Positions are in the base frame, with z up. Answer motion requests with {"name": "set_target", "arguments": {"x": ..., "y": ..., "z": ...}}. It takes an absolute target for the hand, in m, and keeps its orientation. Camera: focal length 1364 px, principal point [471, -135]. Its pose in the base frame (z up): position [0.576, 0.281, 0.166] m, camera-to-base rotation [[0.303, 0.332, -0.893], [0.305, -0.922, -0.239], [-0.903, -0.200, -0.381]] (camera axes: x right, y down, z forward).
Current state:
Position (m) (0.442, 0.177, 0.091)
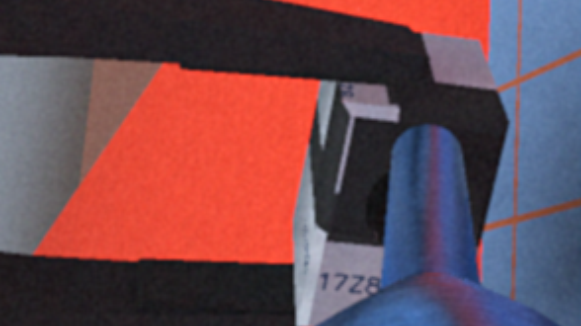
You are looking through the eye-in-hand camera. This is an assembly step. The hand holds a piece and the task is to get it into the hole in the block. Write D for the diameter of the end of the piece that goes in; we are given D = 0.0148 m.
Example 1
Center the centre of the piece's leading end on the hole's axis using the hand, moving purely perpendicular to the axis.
{"name": "set_target", "arguments": {"x": 0.442, "y": 0.165, "z": 0.089}}
